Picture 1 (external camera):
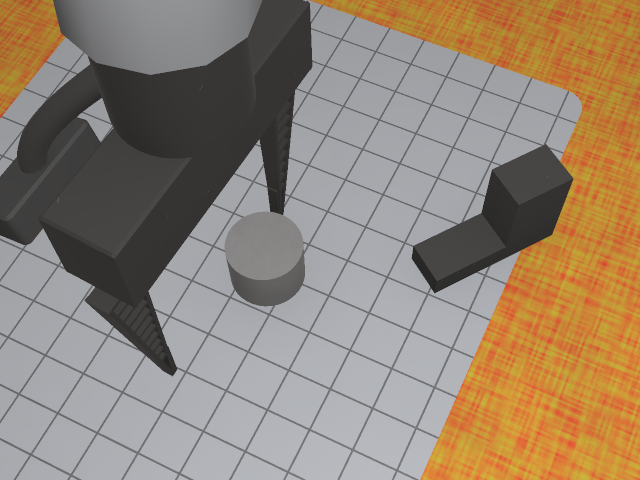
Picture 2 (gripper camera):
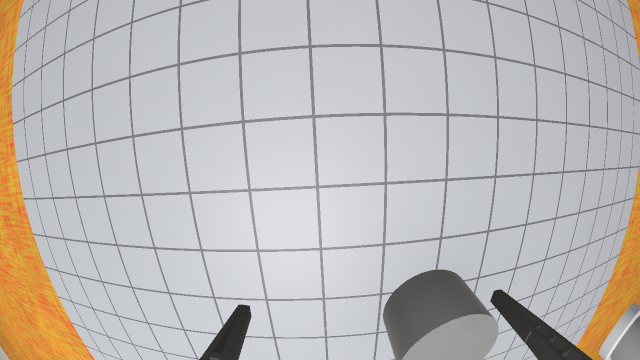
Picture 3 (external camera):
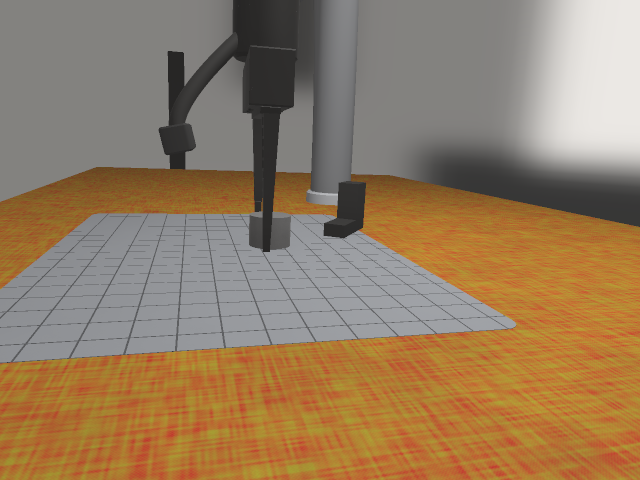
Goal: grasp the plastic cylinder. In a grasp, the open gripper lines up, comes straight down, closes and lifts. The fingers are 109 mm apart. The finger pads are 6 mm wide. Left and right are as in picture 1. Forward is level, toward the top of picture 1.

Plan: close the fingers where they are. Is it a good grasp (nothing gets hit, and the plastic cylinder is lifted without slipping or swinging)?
No.
